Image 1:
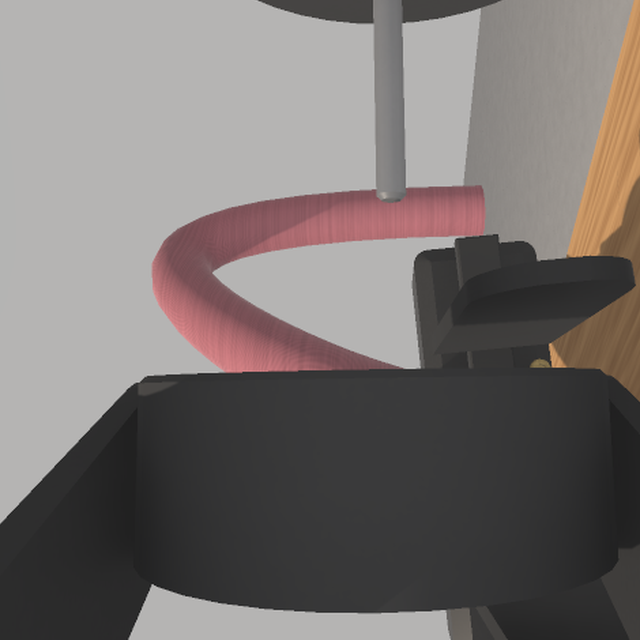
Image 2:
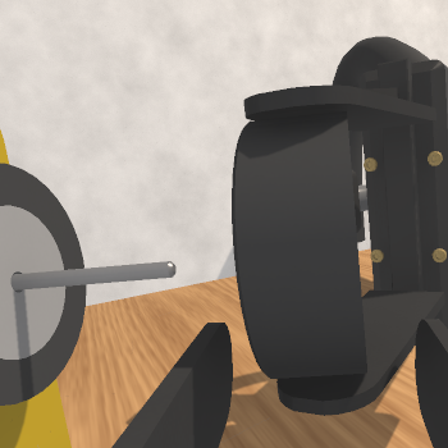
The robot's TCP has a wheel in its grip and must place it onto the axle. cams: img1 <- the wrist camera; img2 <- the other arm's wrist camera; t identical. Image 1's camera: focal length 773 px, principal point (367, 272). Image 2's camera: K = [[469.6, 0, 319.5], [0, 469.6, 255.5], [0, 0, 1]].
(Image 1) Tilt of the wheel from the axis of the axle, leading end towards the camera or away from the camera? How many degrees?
0 deg

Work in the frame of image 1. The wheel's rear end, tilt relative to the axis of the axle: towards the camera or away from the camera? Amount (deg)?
0 deg

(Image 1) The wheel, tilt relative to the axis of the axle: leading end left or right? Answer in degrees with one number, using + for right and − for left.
0

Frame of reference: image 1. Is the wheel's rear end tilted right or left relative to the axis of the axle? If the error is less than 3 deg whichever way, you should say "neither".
neither

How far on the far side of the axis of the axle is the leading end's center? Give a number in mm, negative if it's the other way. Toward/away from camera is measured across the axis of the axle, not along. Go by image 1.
+1
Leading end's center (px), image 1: (372, 373)
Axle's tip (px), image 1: (391, 200)
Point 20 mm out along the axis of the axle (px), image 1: (394, 352)
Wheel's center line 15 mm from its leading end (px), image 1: (374, 493)
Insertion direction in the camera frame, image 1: [-0.01, -0.99, 0.15]
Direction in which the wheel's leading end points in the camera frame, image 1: [-0.02, -0.99, 0.15]
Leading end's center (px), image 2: (265, 250)
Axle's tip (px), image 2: (174, 269)
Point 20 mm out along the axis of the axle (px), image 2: (256, 262)
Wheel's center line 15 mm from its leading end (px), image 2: (329, 245)
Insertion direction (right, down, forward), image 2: [-0.99, 0.08, 0.07]
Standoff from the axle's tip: 23 mm
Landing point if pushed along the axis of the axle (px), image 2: (170, 258)
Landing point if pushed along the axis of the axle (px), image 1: (370, 202)

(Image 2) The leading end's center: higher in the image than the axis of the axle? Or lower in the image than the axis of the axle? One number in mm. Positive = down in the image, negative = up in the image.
-3

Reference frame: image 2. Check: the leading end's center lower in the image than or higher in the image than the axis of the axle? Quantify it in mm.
3 mm higher

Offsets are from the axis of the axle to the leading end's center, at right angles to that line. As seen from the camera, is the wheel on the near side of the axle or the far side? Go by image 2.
near

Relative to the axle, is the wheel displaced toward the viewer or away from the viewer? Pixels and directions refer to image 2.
Toward the viewer
